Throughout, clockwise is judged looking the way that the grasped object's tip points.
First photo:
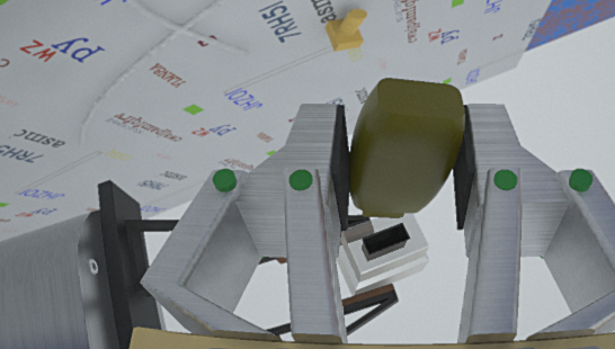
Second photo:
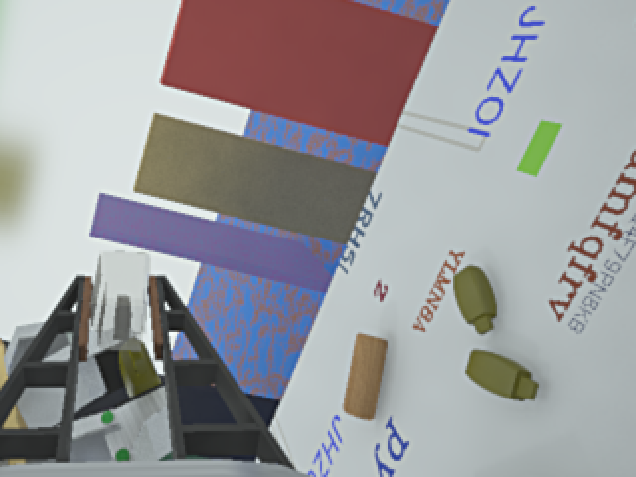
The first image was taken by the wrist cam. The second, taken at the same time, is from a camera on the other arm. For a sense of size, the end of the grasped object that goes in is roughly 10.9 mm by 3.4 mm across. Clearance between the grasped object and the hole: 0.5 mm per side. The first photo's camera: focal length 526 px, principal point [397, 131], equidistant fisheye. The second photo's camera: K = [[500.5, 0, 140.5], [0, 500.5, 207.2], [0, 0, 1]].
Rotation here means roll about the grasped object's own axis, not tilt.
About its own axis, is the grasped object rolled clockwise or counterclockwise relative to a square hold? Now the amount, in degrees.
counterclockwise, 4 degrees
